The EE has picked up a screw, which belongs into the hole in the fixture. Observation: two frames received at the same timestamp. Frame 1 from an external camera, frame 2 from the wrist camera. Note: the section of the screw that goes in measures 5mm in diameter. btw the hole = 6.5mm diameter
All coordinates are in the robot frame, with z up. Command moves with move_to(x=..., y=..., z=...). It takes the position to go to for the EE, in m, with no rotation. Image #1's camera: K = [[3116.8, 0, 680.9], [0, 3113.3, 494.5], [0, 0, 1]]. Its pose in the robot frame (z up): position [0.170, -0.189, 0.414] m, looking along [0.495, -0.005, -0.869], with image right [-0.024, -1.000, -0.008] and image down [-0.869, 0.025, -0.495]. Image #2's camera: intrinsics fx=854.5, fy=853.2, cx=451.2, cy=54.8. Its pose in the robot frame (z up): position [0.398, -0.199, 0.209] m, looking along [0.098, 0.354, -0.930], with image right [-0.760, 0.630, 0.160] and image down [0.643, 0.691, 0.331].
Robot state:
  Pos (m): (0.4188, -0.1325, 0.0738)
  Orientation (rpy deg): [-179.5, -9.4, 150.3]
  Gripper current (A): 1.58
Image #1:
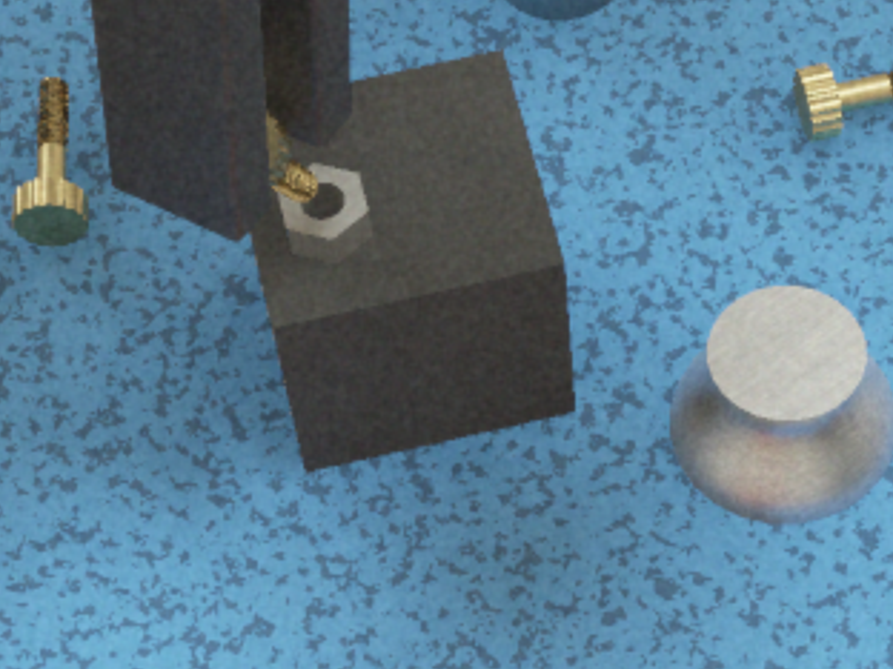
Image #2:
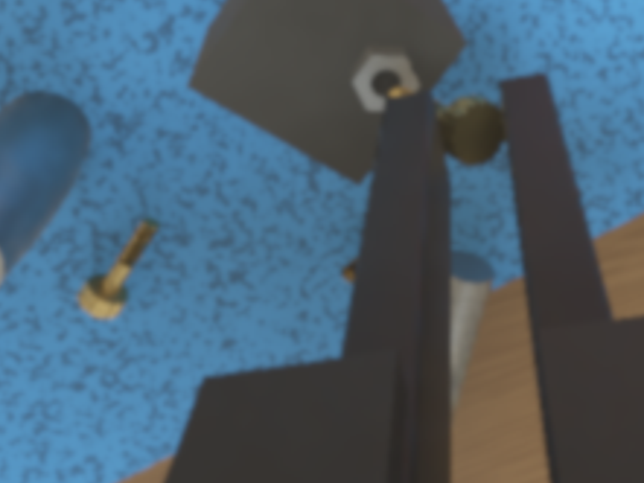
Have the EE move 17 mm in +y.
move_to(x=0.4188, y=-0.1155, z=0.0738)

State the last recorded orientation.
[-179.5, -9.4, 150.3]
